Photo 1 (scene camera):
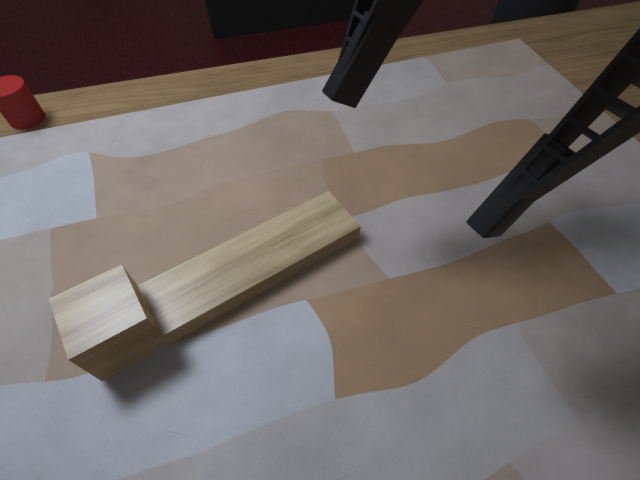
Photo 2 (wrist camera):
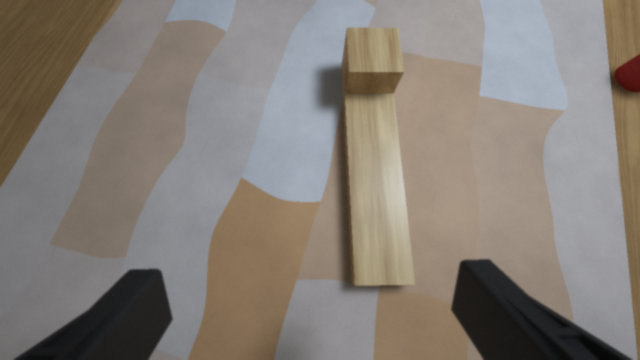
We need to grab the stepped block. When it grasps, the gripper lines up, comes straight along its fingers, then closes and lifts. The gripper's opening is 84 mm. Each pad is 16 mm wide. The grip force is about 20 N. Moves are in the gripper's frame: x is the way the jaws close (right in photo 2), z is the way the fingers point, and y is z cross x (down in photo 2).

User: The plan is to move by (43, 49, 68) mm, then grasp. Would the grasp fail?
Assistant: No

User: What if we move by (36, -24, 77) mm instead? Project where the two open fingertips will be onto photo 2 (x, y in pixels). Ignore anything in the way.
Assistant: (299, 153) and (451, 150)

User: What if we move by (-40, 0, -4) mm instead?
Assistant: (10, 311) and (322, 301)
